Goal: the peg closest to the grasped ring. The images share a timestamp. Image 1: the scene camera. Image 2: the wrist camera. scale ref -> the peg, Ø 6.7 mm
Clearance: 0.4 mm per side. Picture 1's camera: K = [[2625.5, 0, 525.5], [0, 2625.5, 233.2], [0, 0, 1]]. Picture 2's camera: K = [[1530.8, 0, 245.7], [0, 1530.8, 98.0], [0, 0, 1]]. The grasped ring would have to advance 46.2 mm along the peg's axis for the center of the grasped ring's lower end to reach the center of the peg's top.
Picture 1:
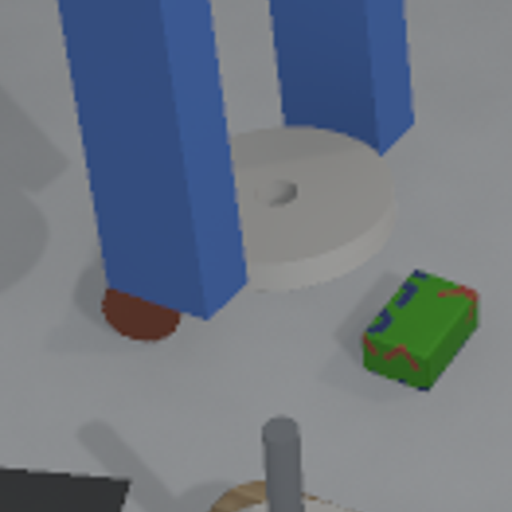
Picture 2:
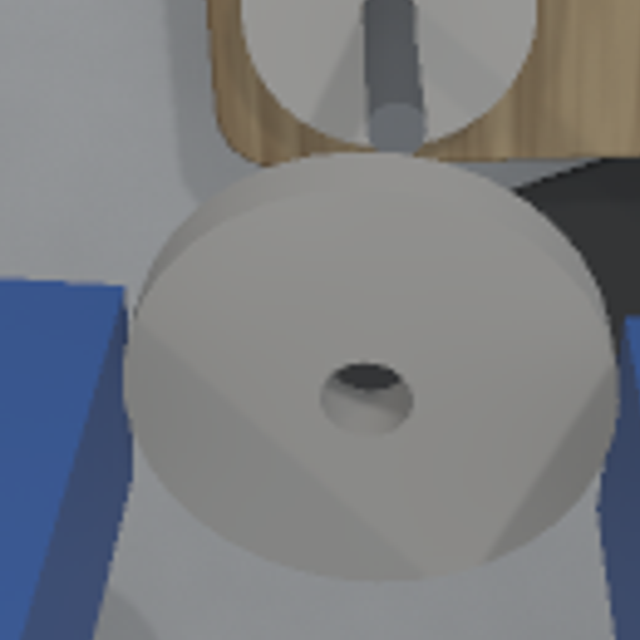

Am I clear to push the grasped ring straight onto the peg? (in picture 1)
No. Swing the grasped ring's back end 3° right and 5° closer to the camera, pivoting on its leading end. Move the grasped ring 2 mm left and 3 mm closer to the camera. Then push it straight on.
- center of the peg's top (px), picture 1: (280, 429)
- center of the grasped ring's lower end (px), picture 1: (279, 221)
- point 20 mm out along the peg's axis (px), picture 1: (275, 348)
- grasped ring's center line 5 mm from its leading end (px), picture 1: (276, 197)
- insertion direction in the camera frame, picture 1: [-0.02, 0.76, 0.66]
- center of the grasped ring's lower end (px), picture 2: (368, 355)
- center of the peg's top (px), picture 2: (396, 130)
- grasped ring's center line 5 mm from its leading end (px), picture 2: (366, 393)
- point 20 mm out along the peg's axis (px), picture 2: (402, 211)
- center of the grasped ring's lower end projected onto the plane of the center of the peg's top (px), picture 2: (363, 131)
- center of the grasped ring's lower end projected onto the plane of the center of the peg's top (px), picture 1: (290, 416)
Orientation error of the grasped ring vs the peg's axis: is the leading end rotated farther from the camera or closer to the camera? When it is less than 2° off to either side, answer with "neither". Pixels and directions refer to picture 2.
closer
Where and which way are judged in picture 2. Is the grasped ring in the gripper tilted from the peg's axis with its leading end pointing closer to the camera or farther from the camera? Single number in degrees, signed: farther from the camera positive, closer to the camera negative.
-5
